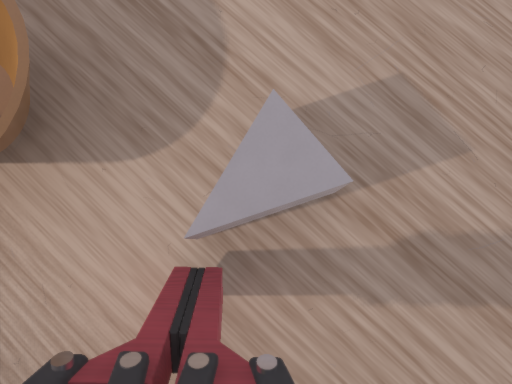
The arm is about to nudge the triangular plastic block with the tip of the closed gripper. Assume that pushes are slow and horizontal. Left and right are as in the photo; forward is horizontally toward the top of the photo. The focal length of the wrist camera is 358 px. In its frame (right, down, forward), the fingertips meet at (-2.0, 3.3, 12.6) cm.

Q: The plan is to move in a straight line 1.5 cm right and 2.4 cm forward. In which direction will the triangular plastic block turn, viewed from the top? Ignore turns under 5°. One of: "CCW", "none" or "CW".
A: CW
